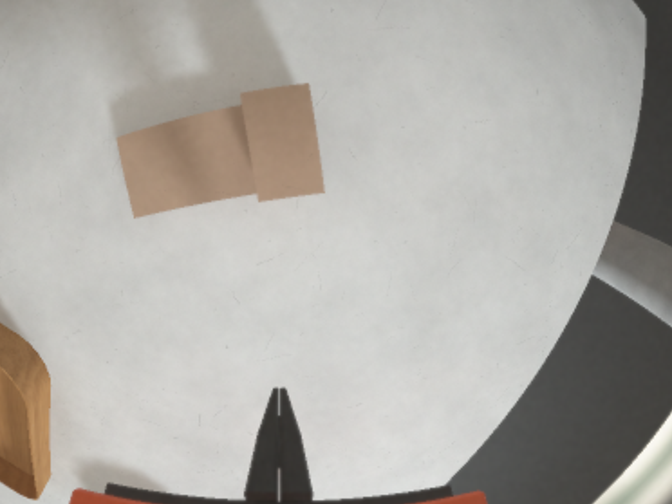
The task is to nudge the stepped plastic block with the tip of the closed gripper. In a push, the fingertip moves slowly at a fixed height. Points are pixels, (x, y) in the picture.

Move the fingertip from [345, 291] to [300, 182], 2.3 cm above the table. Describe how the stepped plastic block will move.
It slides, and turns counterclockwise by about 10° (seen from above).

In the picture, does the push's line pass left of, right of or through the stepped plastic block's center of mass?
Right of it

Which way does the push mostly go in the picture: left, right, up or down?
up
